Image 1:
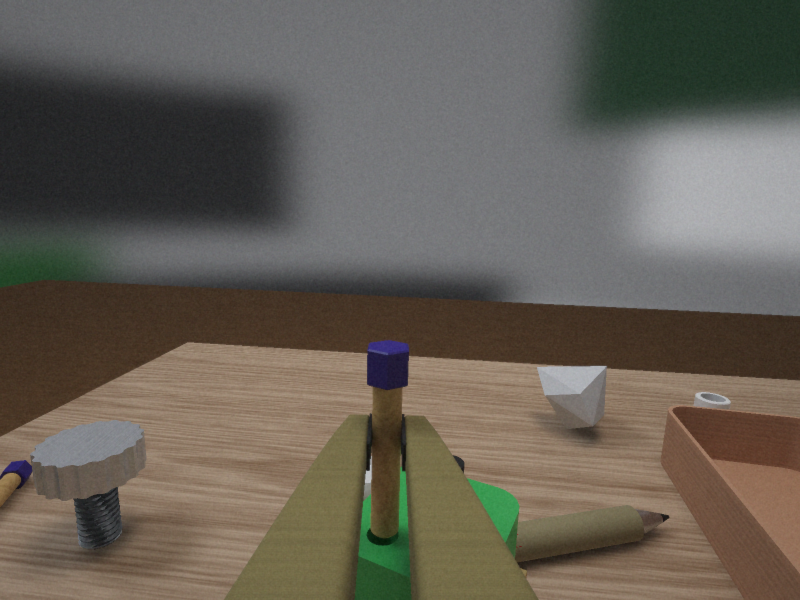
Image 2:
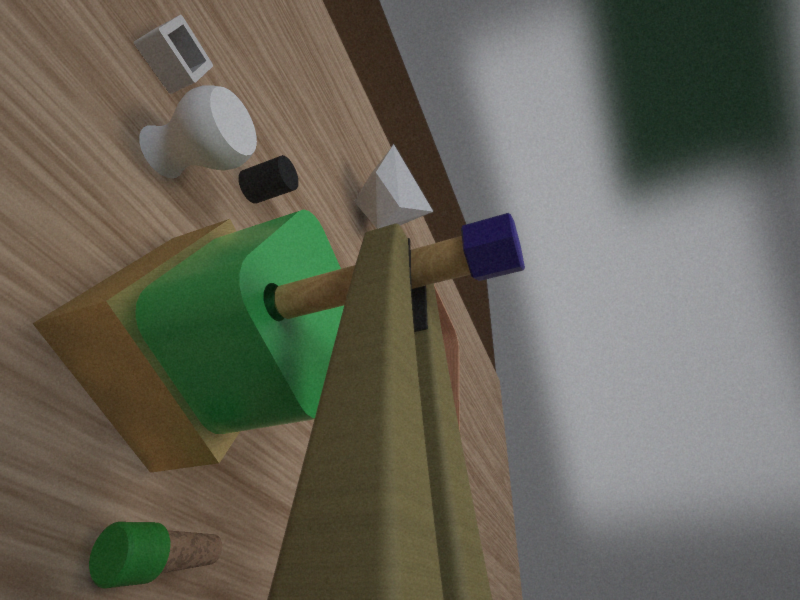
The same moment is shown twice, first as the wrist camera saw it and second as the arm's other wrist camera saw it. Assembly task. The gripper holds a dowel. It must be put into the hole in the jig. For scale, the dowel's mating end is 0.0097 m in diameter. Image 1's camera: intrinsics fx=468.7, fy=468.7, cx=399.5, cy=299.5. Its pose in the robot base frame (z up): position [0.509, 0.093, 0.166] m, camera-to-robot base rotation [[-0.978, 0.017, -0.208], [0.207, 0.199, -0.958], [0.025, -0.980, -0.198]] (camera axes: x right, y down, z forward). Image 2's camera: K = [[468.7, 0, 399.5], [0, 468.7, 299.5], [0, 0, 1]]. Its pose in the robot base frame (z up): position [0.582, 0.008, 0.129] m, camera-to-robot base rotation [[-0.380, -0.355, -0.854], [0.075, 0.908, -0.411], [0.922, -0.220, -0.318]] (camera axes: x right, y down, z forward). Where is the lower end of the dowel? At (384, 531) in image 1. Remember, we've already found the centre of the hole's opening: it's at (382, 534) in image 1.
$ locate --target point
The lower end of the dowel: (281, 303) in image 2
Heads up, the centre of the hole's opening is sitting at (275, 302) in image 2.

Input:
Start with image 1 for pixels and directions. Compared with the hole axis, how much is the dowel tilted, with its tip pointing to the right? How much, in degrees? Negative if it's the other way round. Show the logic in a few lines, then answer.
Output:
Tip at (384, 531)
50 mm back along its center line: (387, 395)
If it were straight, that would be at (387, 395)
The difference has a component of 0.0 px to the left
At about 3.08 px/mm, that's 0.0 / 3.08 = 0.0 mm
Its rear end leans asin(0.0 / 50) = 0° that way
Answer: 0
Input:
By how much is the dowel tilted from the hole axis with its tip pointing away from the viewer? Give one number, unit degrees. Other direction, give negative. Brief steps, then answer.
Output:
Tip at (384, 531)
50 mm back along its center line: (387, 395)
If it were straight, that would be at (387, 395)
The difference has a component of 0.0 px away from the viewer
At about 1.23 px/mm, that's 0.0 / 1.23 = 0.0 mm
Its rear end leans asin(0.0 / 50) = 0° that way
Answer: 0
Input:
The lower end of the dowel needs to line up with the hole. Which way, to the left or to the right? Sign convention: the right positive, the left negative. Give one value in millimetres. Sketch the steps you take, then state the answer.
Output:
Tip at (384, 531), hole at (382, 534)
Gap along the axis ≈ 1.5 mm
Pushed straight in, it lands at (384, 535)
Its miss has a component of 1.8 px to the right
Scale that way ≈ 2.89 px/mm
Offset = 1.8 / 2.89 = 0.6 mm
Answer: -0.6
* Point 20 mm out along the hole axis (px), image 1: (383, 482)
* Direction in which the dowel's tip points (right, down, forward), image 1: [-0.03, 0.98, 0.20]
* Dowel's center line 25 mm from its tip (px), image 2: (360, 282)
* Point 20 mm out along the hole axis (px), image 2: (338, 285)
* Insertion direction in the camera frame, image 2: [-0.92, 0.22, 0.32]
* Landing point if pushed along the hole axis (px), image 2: (276, 304)
